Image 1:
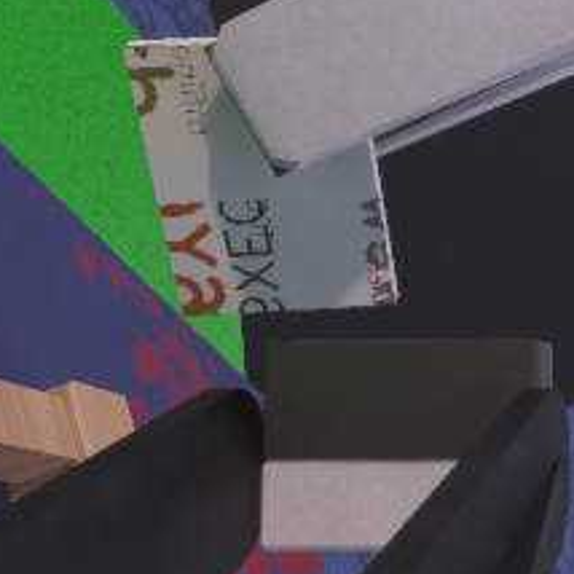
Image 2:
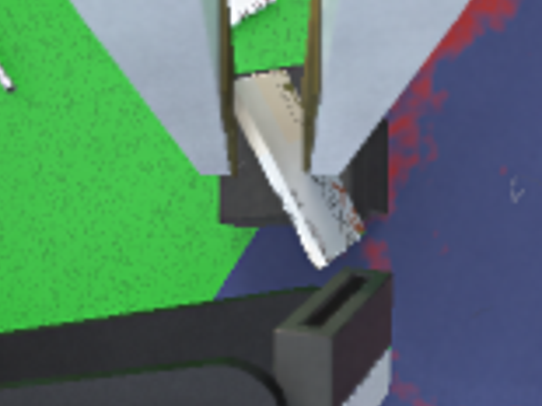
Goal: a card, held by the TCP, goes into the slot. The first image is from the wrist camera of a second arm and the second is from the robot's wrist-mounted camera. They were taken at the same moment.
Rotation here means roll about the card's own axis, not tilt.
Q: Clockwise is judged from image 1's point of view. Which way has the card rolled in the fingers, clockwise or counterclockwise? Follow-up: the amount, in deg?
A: Clockwise, 24 deg
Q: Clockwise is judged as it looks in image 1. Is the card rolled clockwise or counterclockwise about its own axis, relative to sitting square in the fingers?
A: Clockwise
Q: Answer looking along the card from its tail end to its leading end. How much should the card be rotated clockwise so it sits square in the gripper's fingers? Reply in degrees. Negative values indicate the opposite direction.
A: -24
